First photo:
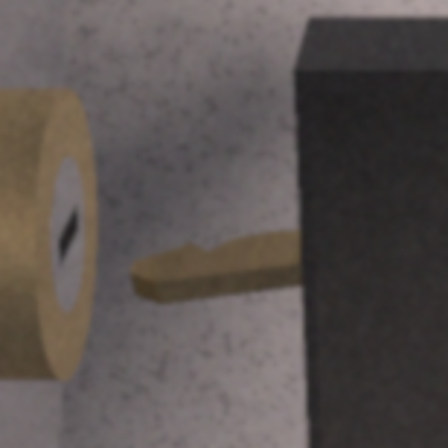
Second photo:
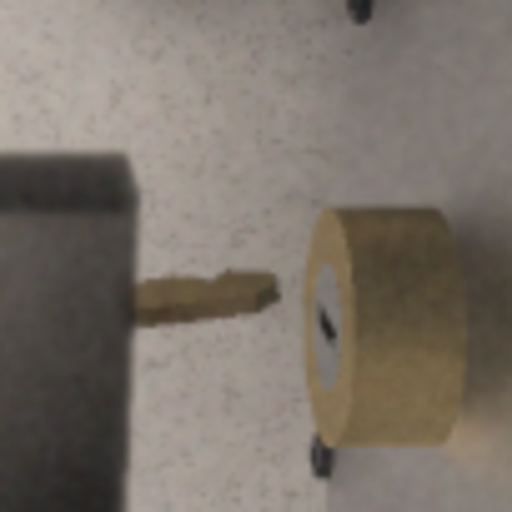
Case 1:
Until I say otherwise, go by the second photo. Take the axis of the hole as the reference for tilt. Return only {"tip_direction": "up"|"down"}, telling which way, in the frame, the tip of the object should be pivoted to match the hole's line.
{"tip_direction": "down"}

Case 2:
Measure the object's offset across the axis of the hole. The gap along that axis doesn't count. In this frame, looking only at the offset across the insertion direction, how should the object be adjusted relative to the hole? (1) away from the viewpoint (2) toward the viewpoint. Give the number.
1

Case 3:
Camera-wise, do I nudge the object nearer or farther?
farther

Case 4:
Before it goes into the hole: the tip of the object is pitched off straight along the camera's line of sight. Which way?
Toward the lens

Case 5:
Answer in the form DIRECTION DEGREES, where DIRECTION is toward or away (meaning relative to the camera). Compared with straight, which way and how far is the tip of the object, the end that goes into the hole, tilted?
toward 3

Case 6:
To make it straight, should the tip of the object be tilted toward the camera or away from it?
The tip should be tilted 3° away from the camera.

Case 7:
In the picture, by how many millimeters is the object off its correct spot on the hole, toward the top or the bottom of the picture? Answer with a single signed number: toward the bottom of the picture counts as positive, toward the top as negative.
-4.5 mm
